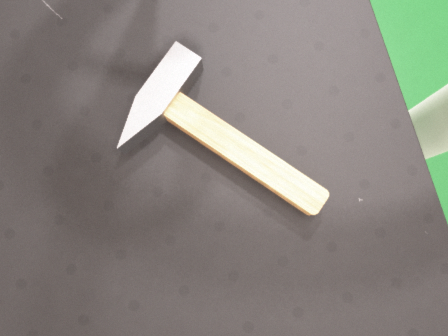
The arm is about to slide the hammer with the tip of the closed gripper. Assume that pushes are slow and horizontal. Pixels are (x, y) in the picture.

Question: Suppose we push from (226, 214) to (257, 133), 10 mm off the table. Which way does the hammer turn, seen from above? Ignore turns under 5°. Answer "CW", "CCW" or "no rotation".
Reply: CCW
